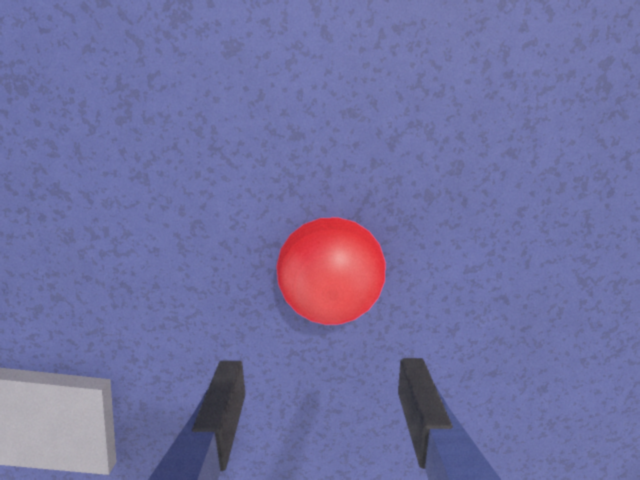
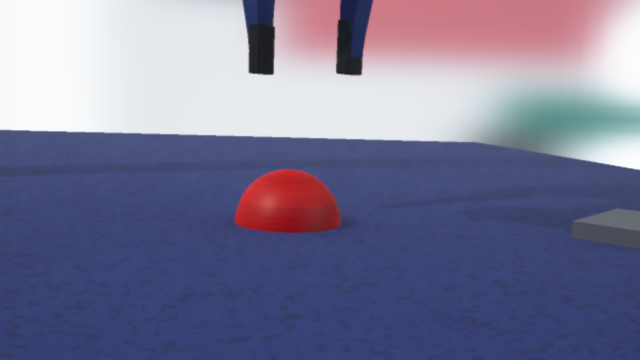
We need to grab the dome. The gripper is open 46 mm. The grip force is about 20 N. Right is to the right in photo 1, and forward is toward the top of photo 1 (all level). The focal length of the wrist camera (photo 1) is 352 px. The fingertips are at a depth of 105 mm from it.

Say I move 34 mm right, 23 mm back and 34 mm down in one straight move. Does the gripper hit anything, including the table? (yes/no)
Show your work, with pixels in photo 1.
Path of the gripper's tip: [321, 376] to [403, 363]
Height above the table: 74 mm to 40 mm
Nothing is in the way.
Answer: no

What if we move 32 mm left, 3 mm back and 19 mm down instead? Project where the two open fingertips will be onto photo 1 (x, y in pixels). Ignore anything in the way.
[164, 345] and [295, 344]
